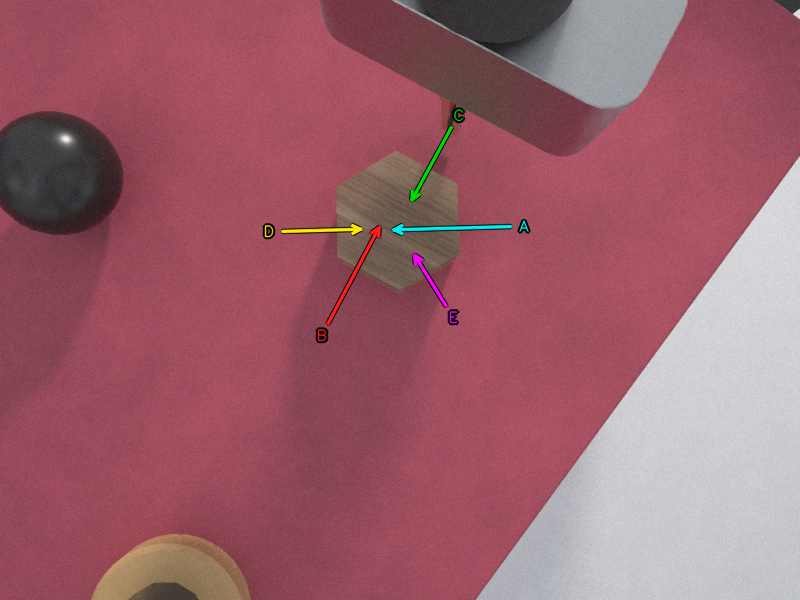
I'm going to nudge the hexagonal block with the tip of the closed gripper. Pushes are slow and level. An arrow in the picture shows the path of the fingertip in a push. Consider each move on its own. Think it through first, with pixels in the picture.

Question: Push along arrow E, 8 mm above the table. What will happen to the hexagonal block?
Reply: Center of mass: [397, 225]
Path: [445, 305] to [414, 255]
The line of the push goes through the center of mass.
That leaves almost no lever to turn it.
Answer: It slides along with almost no turn.

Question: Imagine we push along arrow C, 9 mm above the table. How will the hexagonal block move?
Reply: Center of mass: [397, 225]
Path: [451, 127] to [412, 199]
Looking along the push, its line passes 1 mm right of the center of mass.
That leaves almost no lever to turn it.
Answer: It slides along with almost no turn.

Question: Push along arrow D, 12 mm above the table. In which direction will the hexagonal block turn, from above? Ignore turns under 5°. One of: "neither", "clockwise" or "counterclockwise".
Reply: Center of mass: [397, 225]
Path: [282, 231] to [360, 229]
The line of the push goes through the center of mass.
That leaves almost no lever to turn it.
Answer: neither
